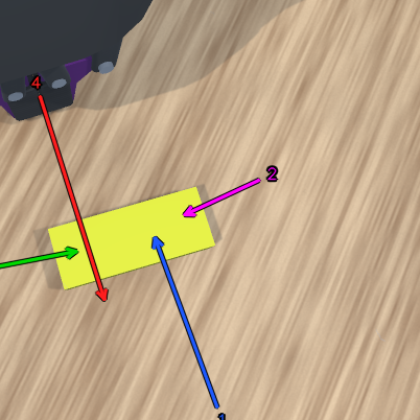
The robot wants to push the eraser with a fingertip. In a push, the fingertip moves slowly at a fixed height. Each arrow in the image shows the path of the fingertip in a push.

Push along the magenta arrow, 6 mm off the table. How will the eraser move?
It slides along with almost no turn.
